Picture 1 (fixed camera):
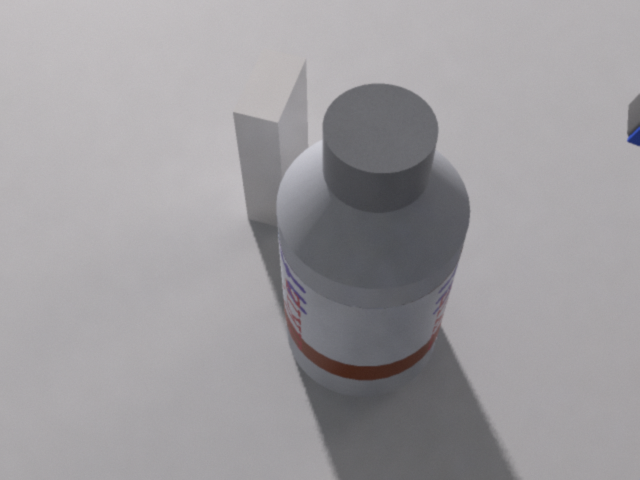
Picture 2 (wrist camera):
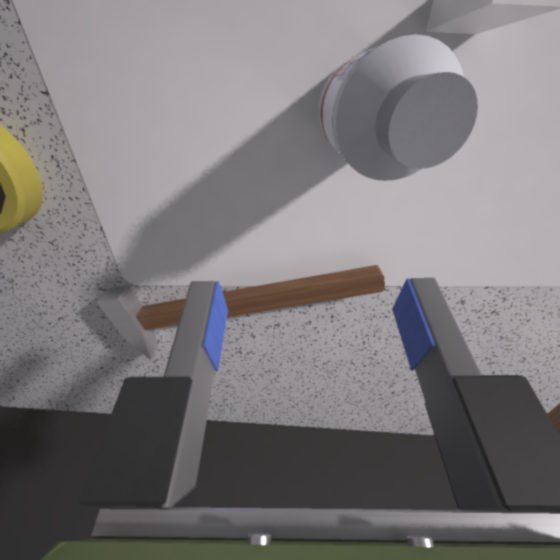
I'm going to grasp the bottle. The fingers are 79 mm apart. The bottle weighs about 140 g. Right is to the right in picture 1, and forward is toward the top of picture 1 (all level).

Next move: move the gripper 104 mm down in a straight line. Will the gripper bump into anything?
No.
